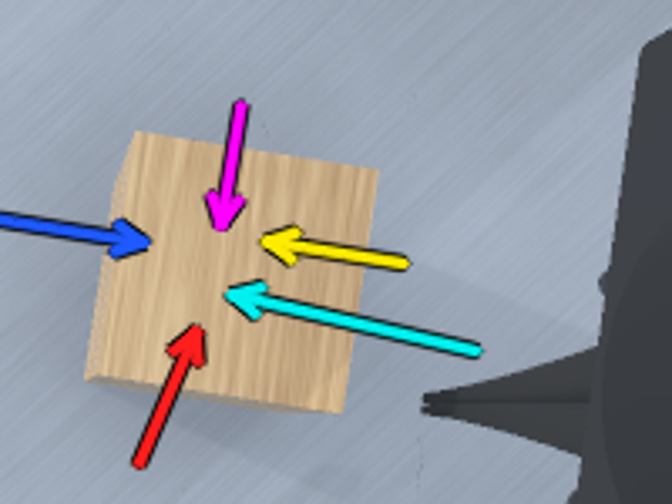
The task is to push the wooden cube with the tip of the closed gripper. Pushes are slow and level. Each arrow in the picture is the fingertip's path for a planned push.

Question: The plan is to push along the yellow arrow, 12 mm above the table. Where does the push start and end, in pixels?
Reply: From (403, 263) to (267, 241)

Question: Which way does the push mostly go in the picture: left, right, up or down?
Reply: left

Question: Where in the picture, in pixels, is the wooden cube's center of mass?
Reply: (215, 286)

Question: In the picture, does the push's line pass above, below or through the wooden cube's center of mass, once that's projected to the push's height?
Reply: Above it

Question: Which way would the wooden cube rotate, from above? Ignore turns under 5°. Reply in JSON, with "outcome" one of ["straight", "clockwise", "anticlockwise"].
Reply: {"outcome": "anticlockwise"}
